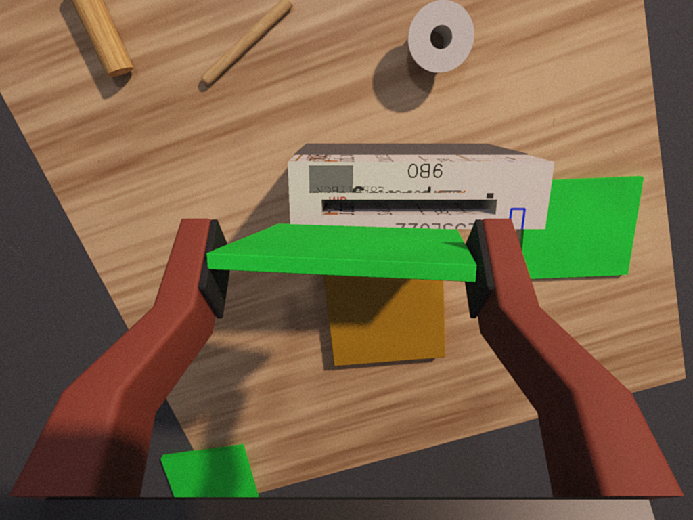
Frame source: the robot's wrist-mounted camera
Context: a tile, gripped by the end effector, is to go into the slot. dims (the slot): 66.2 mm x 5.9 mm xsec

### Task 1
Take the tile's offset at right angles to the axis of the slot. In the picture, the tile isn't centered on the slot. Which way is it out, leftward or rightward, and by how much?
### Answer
Leftward, 16.9 mm

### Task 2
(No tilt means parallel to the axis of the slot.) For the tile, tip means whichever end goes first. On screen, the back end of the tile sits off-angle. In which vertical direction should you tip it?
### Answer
Down

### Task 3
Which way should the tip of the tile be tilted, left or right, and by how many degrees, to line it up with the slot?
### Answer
Left, 9 degrees

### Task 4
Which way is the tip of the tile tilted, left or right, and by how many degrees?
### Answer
Right, 9 degrees

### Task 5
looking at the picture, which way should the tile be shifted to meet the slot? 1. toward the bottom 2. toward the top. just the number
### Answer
2

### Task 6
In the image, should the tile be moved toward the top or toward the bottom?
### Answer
Top
